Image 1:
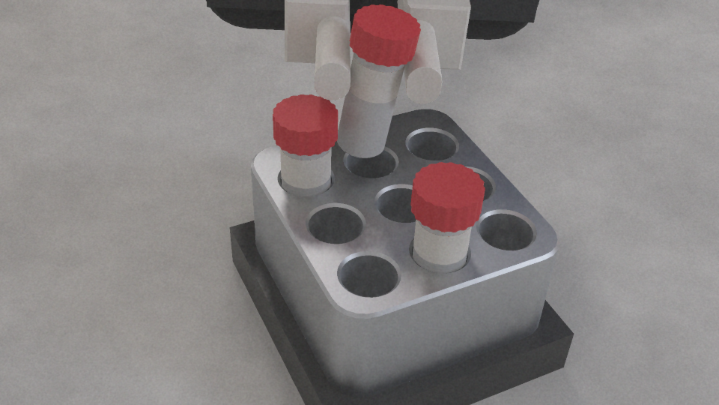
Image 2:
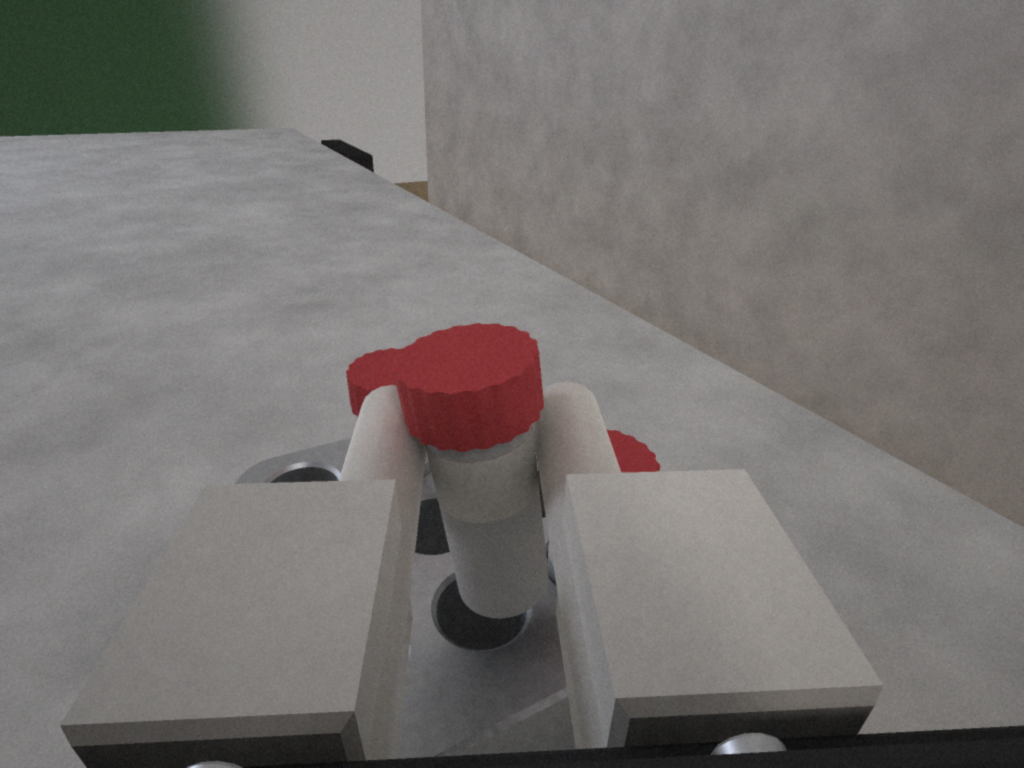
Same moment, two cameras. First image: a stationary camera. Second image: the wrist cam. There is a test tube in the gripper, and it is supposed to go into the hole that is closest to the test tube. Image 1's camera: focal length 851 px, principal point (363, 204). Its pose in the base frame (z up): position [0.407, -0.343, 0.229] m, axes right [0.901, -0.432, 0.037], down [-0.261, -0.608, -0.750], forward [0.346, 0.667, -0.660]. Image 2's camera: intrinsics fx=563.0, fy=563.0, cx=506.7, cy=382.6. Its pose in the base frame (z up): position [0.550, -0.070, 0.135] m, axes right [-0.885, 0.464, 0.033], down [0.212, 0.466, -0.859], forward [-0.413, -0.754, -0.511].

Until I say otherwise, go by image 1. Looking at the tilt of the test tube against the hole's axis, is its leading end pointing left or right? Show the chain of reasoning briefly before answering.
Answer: Leading end at (360, 144)
30 mm back along its center line: (376, 72)
If it were straight, that would be at (363, 70)
The difference has a component of 13.2 px right
At about 3.08 px/mm, that's 13.2 / 3.08 = 4.3 mm
Its top leans asin(4.3 / 30) = 8° that way, so its leading end points left
=> Left
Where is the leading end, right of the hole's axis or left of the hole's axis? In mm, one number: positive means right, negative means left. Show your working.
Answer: Leading end at (360, 144), hole at (371, 160)
Gap along the axis ≈ 6.8 mm
Pushed straight in, it lands at (359, 159)
Its miss has a component of 11.5 px left
Scale that way ≈ 2.83 px/mm
Offset = 11.5 / 2.83 = 4.1 mm
=> -4.1
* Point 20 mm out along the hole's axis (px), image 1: (373, 113)
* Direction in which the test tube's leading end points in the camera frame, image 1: [-0.18, 0.73, 0.65]
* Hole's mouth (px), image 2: (481, 605)
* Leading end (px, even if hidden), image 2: (503, 582)
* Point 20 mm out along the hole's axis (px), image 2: (483, 530)
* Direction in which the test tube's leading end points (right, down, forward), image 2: [0.11, 0.85, 0.51]
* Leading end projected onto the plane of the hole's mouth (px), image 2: (502, 606)
